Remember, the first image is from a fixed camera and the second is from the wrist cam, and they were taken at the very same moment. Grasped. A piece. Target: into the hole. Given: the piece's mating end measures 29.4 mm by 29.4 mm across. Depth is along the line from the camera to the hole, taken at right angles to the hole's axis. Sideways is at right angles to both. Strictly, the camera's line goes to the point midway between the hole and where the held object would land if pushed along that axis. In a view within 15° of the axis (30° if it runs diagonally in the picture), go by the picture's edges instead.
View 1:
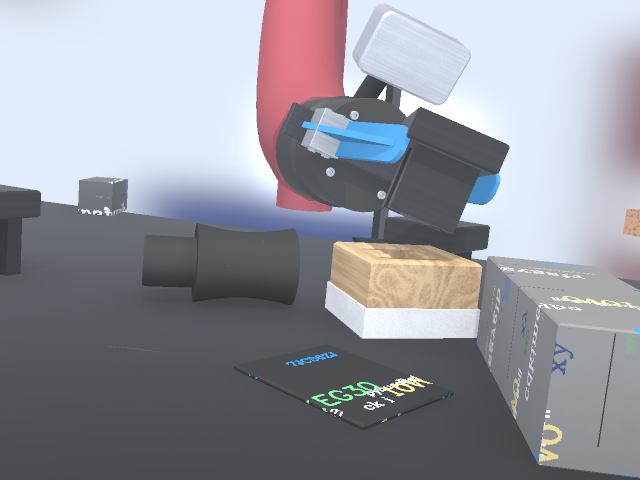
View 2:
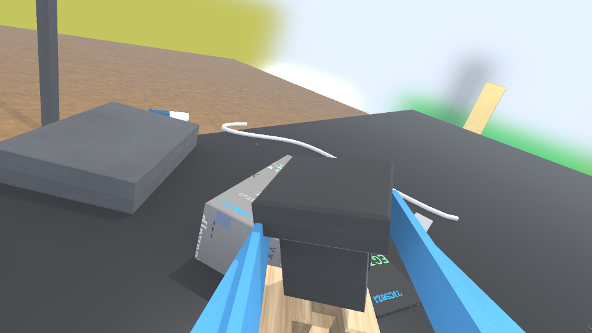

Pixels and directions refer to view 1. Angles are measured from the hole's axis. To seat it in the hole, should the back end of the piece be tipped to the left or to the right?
left
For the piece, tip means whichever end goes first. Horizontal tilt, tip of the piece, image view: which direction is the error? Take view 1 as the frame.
Left
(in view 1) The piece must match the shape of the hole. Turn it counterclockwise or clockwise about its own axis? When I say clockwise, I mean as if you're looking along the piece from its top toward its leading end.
Counterclockwise
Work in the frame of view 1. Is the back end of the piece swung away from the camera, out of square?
Yes
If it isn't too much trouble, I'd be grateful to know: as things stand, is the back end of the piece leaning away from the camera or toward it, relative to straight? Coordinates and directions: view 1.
Away
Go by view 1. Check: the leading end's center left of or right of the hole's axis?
Right
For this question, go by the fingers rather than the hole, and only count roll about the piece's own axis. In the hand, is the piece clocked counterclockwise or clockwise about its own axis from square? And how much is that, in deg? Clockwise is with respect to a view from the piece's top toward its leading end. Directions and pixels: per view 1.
Clockwise, 17°
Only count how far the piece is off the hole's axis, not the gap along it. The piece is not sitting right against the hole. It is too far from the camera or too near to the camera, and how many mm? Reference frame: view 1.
Too near to the camera, by 1.8 mm.
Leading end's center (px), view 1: (415, 219)
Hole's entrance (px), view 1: (400, 252)
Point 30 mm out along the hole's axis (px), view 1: (407, 186)
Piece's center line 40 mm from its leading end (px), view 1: (451, 136)
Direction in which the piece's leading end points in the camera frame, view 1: [-0.39, 0.92, 0.03]
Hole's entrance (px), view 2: (328, 312)
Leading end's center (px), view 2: (330, 275)
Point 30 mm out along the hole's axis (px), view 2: (353, 256)
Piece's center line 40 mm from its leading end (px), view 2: (330, 185)
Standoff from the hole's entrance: 15.9 mm
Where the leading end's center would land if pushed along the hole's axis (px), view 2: (318, 303)
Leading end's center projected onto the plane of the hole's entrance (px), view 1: (411, 254)
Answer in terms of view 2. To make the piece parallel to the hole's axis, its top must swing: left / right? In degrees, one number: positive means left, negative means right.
-17
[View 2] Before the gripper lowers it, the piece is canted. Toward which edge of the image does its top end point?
Left
